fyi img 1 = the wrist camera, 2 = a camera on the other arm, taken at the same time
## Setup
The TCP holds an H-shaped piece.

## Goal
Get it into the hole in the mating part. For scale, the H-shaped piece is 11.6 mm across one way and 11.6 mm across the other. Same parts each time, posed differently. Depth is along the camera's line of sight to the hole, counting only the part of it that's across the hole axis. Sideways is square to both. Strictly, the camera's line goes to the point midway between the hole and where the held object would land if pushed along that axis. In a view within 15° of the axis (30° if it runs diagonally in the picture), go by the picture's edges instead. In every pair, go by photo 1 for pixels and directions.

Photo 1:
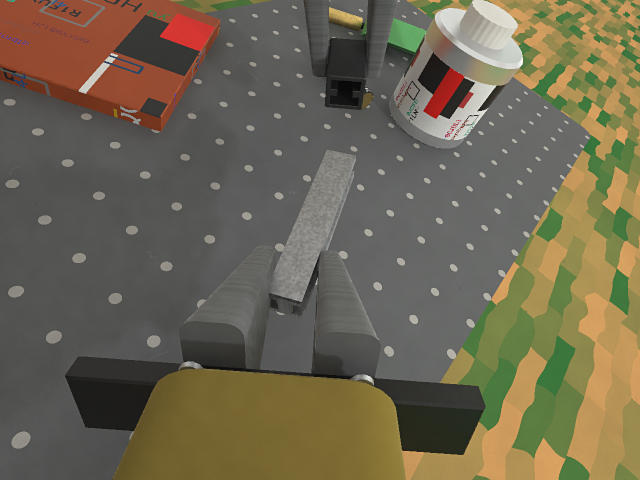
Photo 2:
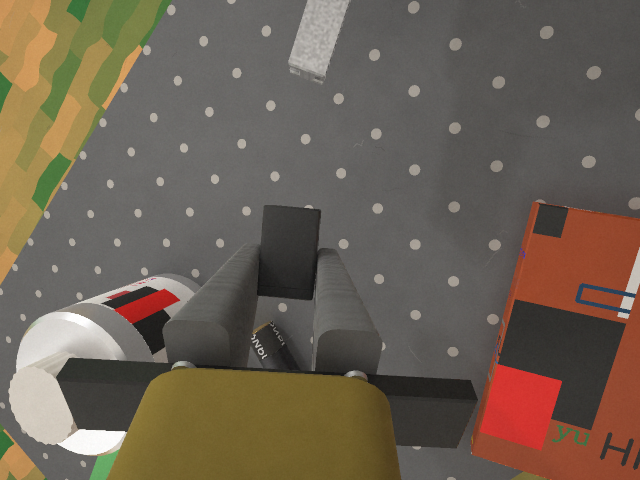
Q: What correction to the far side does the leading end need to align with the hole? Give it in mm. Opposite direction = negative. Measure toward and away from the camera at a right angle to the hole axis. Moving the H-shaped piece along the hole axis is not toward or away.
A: +0.1
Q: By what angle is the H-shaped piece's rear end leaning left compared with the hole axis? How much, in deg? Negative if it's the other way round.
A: +14
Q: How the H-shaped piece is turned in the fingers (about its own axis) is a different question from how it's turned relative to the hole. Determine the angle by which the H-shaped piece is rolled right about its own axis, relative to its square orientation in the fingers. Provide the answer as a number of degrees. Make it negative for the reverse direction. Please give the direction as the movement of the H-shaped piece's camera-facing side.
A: -3
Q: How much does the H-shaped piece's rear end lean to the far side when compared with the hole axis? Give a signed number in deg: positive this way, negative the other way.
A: -4
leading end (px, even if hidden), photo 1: (341, 162)

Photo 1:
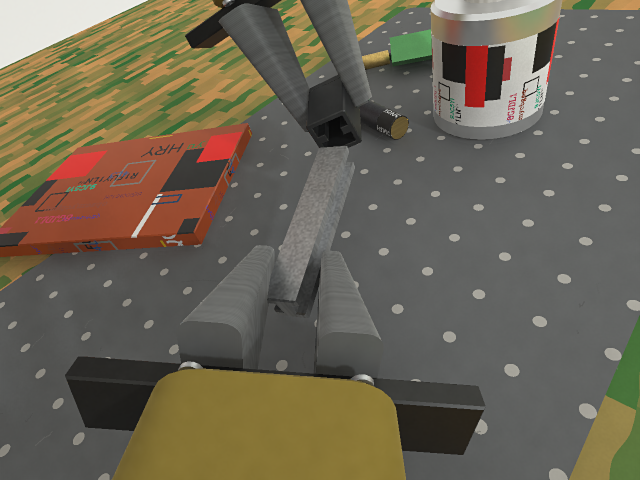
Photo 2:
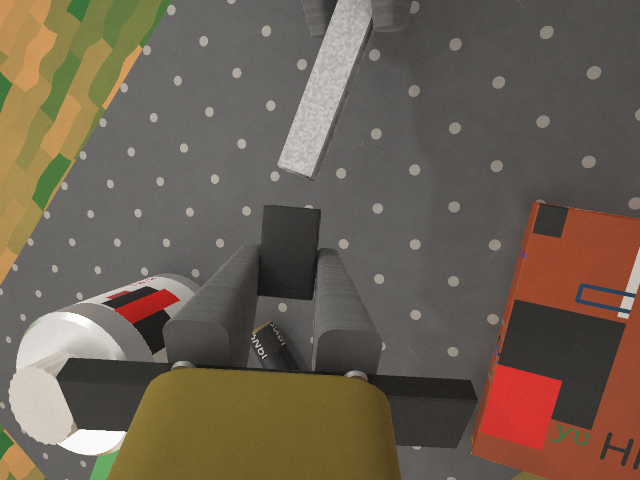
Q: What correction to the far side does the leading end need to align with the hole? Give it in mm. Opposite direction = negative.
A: -2.5
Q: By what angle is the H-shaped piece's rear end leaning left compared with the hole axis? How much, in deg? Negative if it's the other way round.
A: +14
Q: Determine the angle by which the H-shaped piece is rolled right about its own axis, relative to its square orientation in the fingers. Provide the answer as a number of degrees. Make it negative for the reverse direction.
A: -23
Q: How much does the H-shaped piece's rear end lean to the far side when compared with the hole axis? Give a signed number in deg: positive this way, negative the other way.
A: +7
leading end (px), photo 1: (337, 156)

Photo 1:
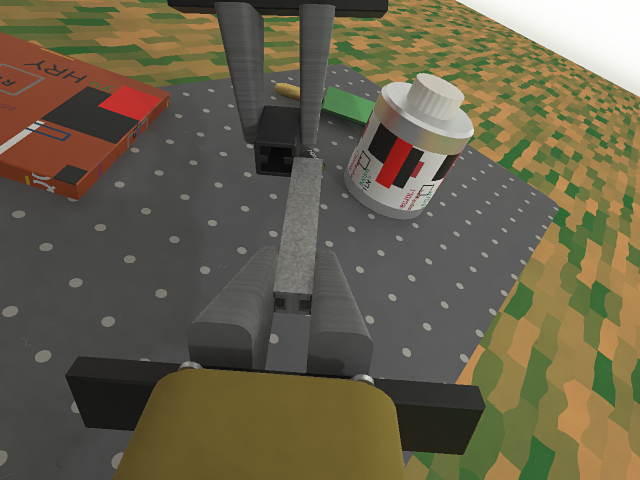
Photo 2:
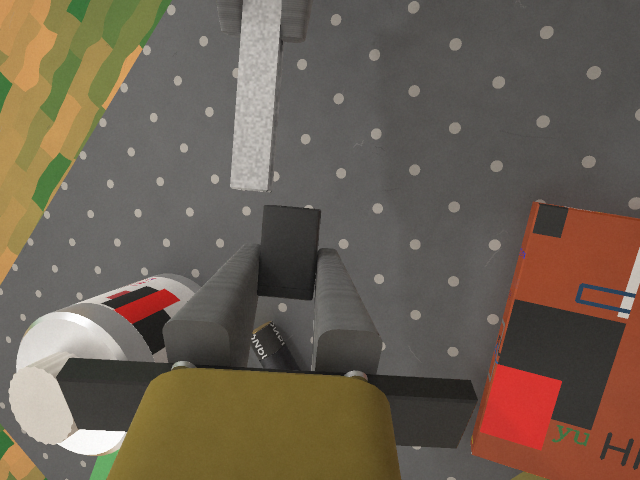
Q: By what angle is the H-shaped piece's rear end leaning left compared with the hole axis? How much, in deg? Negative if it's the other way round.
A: 0
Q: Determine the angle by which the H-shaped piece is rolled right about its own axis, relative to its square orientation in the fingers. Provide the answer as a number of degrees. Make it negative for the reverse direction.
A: 0
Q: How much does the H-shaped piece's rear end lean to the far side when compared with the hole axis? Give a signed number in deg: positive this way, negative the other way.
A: 0
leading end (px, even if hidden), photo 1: (308, 168)

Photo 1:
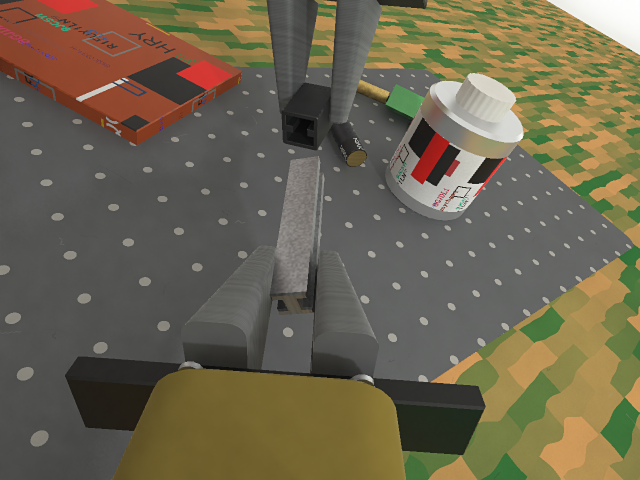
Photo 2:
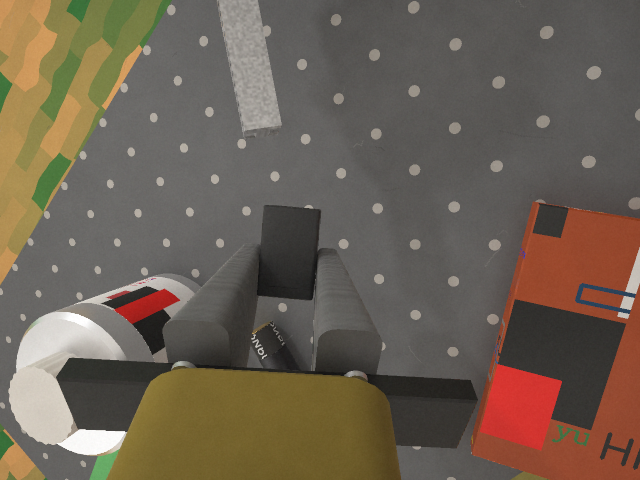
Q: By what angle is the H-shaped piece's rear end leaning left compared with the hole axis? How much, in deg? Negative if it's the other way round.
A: -14
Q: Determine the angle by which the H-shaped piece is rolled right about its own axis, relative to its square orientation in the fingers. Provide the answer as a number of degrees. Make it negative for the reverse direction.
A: -15
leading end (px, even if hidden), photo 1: (308, 168)

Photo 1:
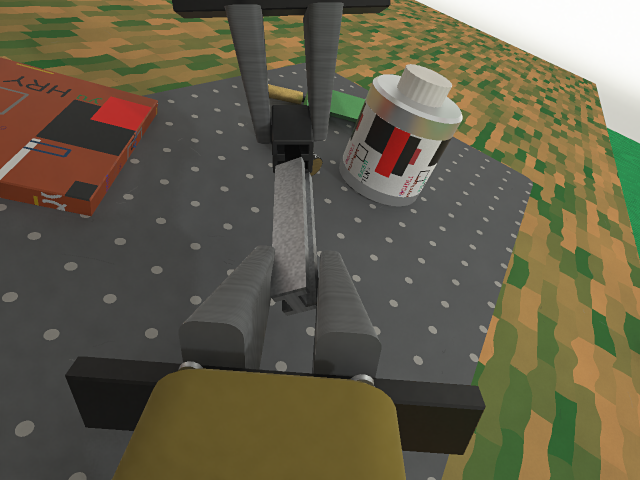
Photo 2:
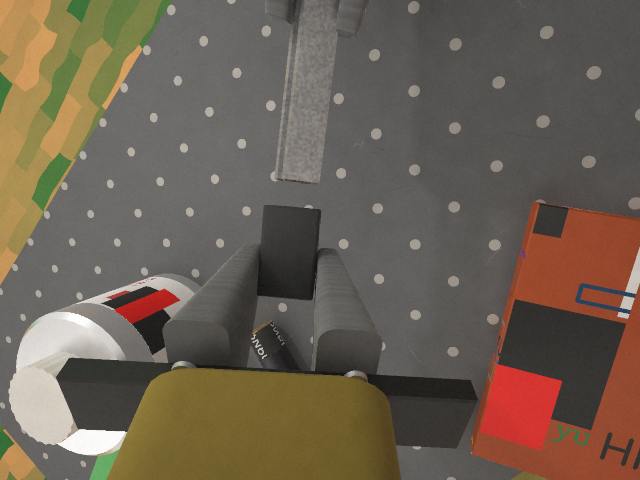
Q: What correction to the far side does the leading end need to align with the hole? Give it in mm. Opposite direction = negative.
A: -0.8
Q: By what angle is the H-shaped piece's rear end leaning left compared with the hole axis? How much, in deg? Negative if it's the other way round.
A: +2
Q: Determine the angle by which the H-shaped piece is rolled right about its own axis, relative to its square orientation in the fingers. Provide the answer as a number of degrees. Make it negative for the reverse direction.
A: -24
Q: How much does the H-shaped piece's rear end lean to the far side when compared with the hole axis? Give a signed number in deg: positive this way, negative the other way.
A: -2
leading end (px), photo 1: (293, 171)

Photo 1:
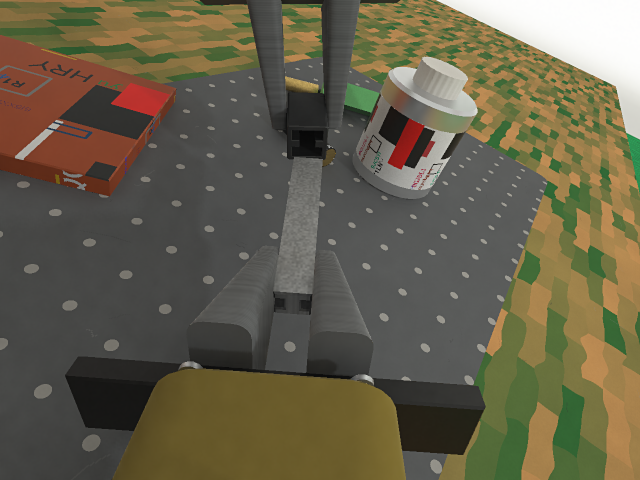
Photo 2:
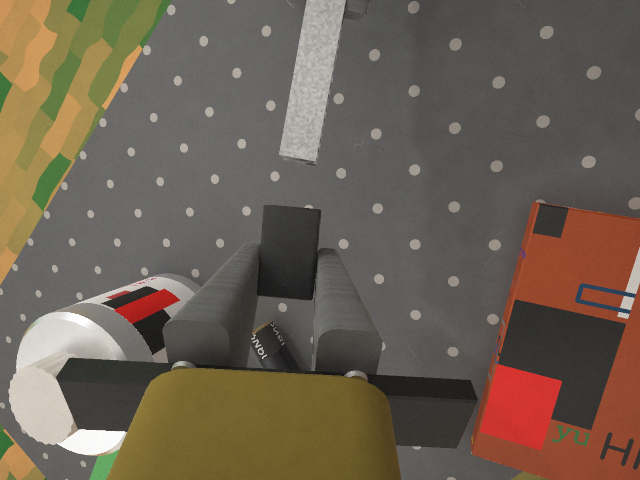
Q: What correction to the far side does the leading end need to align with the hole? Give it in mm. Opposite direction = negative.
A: -1.6
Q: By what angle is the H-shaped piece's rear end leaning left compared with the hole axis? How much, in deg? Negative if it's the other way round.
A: +6
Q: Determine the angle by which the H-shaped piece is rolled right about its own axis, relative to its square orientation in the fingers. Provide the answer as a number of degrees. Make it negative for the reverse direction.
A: 0
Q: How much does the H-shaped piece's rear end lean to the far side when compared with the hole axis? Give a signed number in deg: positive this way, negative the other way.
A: 0
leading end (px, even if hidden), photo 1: (308, 168)
